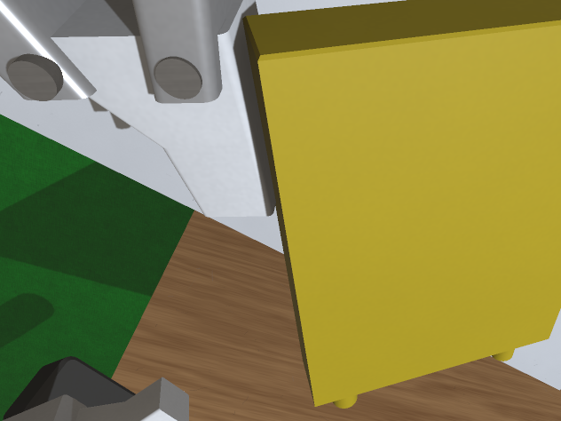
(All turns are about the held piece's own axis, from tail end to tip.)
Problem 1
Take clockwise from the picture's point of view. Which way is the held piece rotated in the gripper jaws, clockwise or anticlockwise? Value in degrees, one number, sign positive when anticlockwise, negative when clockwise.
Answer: 19
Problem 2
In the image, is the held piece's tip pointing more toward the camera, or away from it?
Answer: Away
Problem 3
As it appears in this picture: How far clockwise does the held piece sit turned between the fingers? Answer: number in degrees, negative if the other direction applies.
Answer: -19
